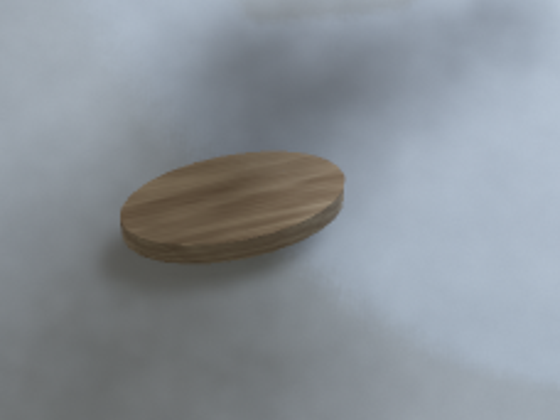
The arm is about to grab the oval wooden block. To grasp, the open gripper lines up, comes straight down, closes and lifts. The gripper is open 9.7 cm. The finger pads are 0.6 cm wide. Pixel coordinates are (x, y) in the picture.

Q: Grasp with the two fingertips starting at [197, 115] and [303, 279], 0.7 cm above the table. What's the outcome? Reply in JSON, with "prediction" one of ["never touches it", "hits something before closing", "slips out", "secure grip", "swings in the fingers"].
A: {"prediction": "secure grip"}
